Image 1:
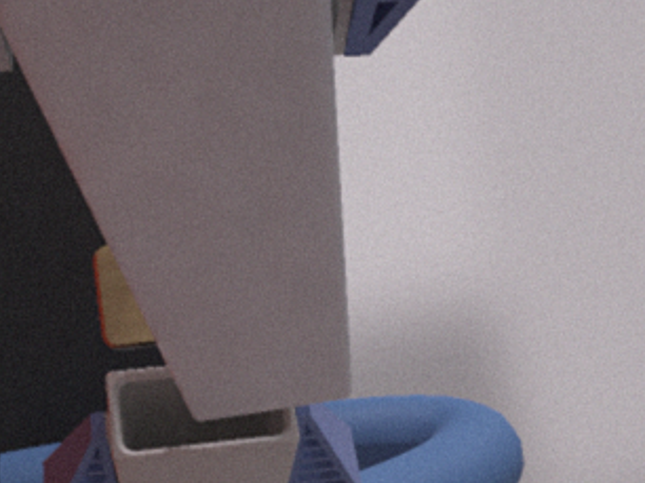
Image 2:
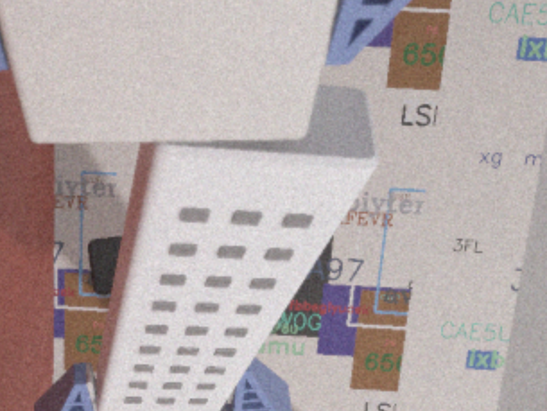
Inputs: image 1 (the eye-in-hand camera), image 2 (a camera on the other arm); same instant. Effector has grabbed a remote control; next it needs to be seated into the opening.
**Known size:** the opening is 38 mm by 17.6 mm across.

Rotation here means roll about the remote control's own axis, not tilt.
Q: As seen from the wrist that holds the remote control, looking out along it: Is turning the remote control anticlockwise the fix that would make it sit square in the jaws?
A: no
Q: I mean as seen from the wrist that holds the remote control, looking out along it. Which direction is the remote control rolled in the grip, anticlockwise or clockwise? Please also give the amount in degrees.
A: 3 degrees anticlockwise
